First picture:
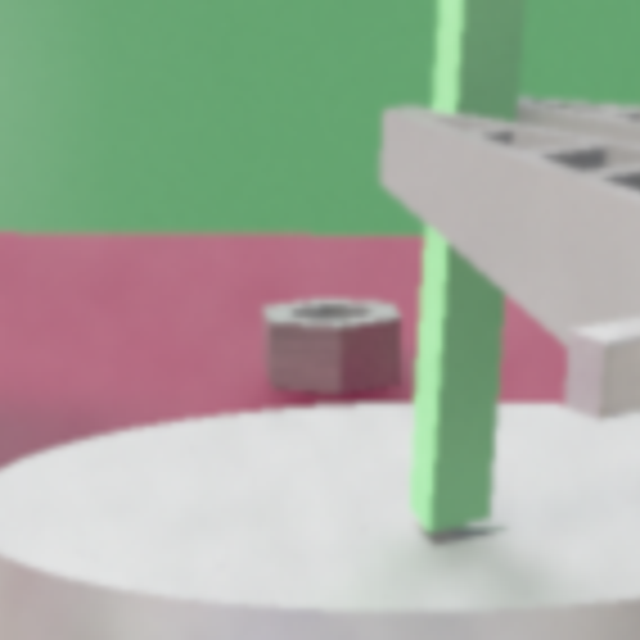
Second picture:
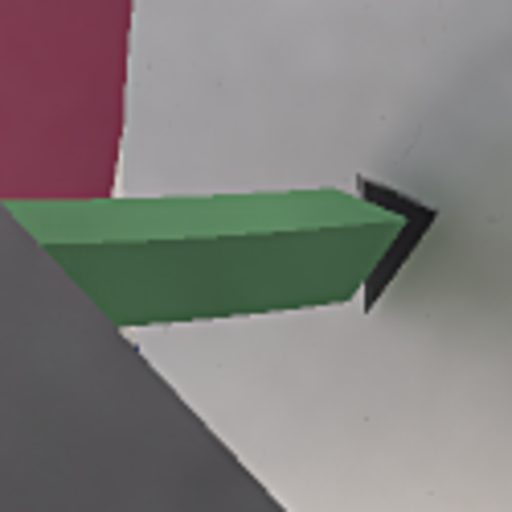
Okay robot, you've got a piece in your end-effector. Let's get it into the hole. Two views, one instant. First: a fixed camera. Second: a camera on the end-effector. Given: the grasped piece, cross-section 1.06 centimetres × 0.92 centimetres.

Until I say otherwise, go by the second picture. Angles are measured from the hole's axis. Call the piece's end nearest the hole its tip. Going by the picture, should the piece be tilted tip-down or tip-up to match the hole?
tip-down
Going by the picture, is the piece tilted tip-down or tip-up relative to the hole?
tip-up
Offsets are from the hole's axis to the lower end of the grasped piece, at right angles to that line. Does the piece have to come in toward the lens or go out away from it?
in
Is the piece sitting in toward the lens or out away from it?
out
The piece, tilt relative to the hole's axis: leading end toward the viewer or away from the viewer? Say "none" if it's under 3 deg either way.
Away
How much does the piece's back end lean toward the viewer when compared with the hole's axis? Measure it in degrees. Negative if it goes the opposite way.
5
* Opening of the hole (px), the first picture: (453, 532)
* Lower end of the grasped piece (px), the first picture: (443, 519)
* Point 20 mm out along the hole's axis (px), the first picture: (450, 374)
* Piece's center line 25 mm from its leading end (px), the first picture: (455, 325)
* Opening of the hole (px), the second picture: (386, 232)
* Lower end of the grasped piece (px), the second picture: (363, 236)
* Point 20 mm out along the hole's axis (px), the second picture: (196, 229)
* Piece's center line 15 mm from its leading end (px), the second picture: (229, 249)
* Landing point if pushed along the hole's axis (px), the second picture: (378, 236)
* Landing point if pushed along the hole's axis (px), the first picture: (443, 532)
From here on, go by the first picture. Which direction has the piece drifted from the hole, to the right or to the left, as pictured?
It has drifted to the left.
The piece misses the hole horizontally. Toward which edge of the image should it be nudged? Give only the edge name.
right
